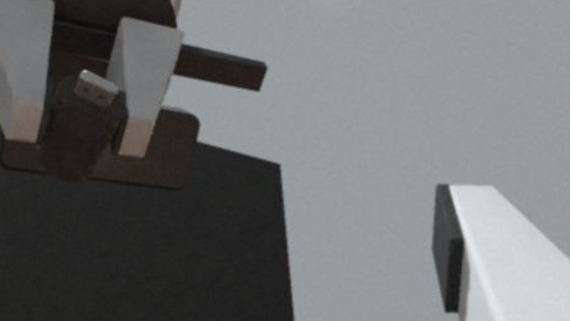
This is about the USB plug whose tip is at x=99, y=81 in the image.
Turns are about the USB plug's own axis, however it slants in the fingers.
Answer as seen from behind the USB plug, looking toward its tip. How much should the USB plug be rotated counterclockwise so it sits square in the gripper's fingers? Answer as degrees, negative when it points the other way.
-19
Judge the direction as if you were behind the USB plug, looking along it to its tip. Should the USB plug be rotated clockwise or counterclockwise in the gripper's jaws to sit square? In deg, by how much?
19° clockwise
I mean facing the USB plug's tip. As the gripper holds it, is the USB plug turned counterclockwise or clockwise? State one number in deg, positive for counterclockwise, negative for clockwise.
-19
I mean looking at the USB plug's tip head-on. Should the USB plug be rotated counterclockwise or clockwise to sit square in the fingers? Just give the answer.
counterclockwise
